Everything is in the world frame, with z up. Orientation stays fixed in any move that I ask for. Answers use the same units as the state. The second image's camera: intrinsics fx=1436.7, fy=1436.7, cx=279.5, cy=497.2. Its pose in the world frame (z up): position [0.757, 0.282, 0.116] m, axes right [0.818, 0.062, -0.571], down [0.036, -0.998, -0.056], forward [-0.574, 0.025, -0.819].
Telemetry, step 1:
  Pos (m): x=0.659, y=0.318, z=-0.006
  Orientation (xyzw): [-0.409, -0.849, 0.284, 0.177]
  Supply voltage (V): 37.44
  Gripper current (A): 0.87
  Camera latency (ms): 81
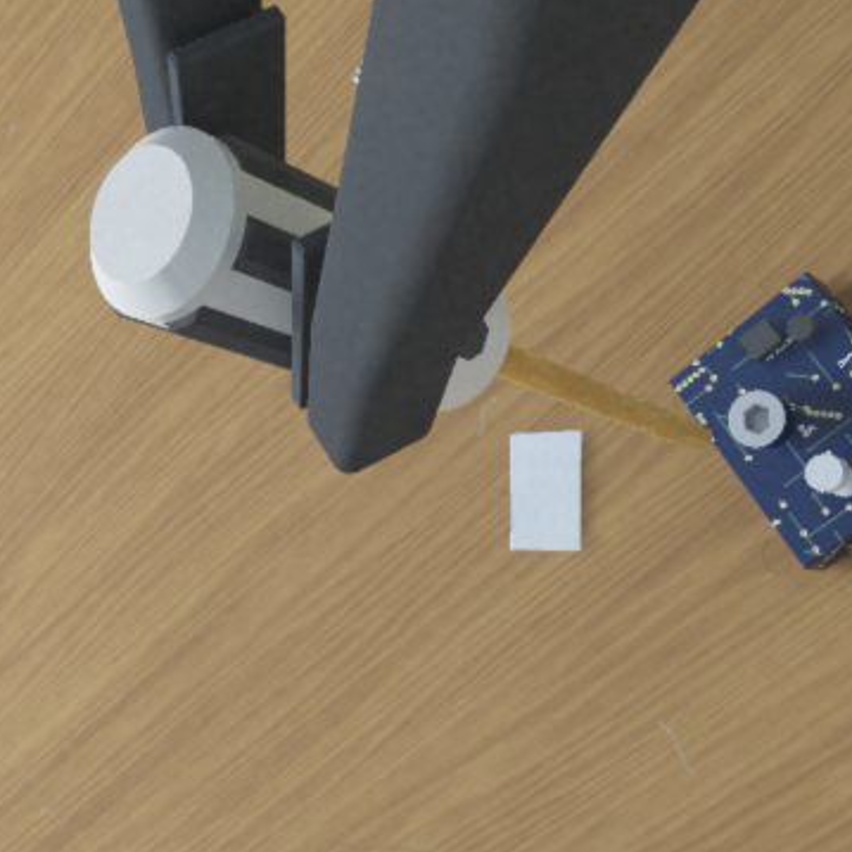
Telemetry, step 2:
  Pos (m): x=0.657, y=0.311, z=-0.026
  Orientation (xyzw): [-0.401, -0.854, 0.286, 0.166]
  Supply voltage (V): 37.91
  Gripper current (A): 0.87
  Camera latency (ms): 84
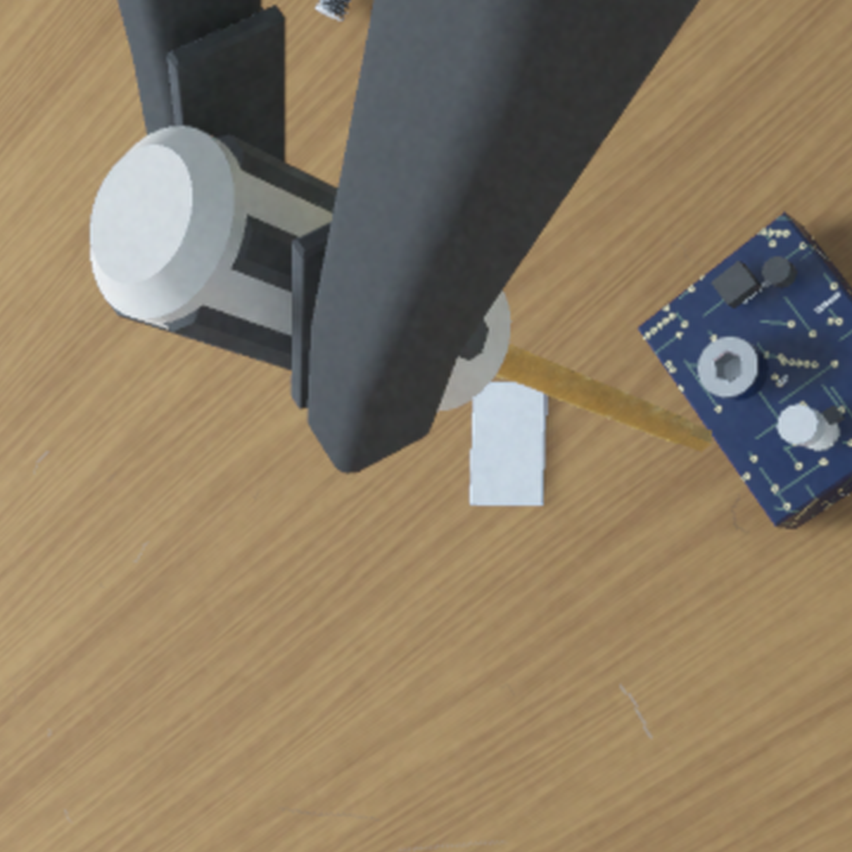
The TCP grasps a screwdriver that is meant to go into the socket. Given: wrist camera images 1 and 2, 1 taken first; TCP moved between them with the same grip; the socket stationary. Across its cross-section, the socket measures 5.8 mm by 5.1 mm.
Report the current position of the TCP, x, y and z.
x=0.657, y=0.311, z=-0.026

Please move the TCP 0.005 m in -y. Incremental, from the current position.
x=0.000, y=-0.005, z=0.000

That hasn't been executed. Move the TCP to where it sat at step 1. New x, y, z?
x=0.659, y=0.318, z=-0.006
